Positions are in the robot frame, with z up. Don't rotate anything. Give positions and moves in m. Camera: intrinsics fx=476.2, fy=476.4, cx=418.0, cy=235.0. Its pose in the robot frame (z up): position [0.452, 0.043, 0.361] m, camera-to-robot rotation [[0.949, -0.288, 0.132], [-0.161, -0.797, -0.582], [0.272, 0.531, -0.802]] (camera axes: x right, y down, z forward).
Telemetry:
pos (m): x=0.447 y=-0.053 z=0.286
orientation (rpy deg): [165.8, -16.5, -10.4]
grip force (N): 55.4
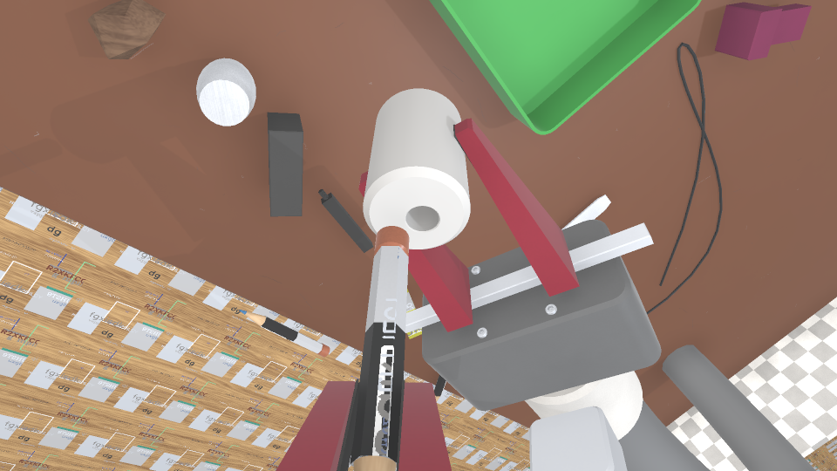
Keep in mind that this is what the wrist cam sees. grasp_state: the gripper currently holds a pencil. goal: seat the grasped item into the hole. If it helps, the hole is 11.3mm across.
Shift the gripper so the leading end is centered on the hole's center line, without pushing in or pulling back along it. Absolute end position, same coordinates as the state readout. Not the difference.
x=0.456 y=-0.054 z=0.289

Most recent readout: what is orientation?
[165.8, -16.5, -10.4]
